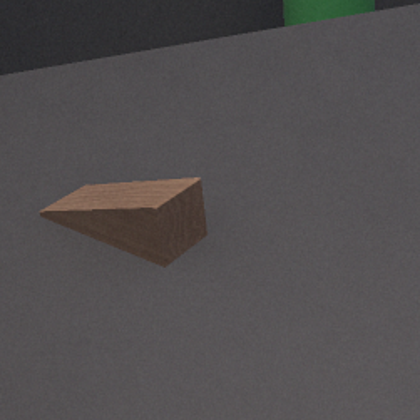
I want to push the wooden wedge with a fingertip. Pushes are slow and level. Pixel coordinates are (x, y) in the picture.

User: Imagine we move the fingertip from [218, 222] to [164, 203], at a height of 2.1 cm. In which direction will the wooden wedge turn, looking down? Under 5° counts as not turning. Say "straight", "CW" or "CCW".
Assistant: straight
